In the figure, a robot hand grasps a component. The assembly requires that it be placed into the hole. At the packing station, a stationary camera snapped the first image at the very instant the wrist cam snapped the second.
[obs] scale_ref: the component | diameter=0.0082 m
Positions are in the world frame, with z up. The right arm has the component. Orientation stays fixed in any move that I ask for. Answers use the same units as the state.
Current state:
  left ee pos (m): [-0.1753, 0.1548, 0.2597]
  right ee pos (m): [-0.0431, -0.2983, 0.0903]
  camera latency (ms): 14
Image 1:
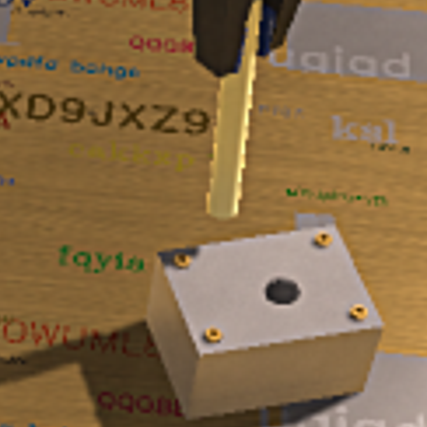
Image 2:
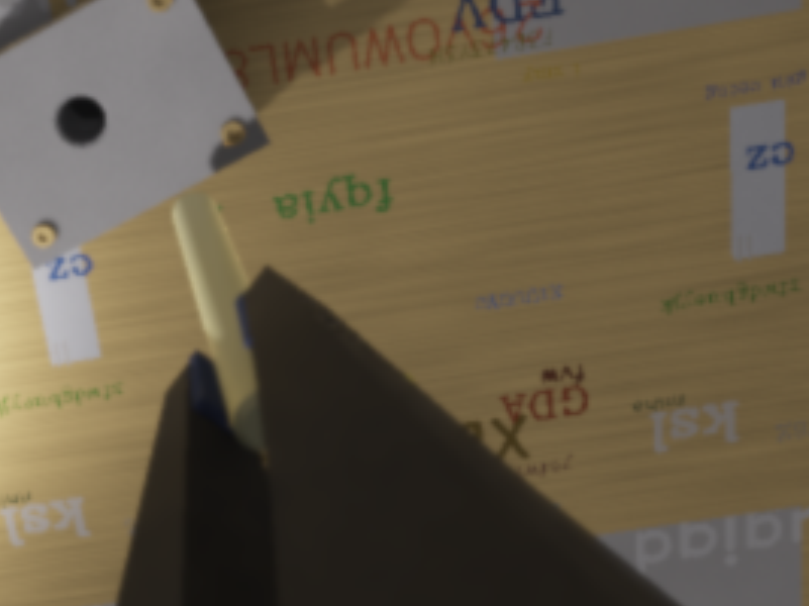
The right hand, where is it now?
[-0.0431, -0.2983, 0.0903]
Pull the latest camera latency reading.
14 ms
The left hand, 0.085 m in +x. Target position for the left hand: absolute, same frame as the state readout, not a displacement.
[-0.0903, 0.1548, 0.2597]
